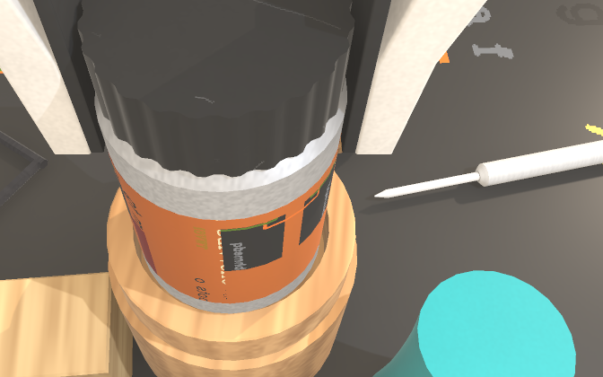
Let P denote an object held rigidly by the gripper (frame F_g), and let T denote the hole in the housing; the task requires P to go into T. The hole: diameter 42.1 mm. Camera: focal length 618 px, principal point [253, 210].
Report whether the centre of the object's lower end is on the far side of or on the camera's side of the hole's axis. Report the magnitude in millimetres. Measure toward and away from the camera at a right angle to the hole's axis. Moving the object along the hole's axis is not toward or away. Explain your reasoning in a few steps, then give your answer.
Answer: Bottom at [231, 233], hole at [231, 221]
Gap along the axis ≈ 0.2 mm
Pushed straight in, it lands at [231, 234]
Its miss has a component of 13.0 px towards the camera
Scale that way ≈ 4.09 px/mm
Offset = 13.0 / 4.09 = 3.2 mm
=> 3.2 mm to the camera's side
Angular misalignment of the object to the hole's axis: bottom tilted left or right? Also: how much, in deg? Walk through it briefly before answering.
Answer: Bottom at [231, 233]
50 mm back along its center line: [220, 64]
If it were straight, that would be at [220, 64]
The difference has a component of 0.0 px right
At about 7.03 px/mm, that's 0.0 / 7.03 = 0.0 mm
Its tail end leans asin(0.0 / 50) = 0° that way
=> 0°
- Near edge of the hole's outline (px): [237, 313]
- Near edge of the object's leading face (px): [235, 307]
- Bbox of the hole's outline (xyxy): [133, 142, 329, 313]
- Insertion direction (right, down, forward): [0.00, 0.51, 0.86]
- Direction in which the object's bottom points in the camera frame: [0.00, 0.51, 0.86]
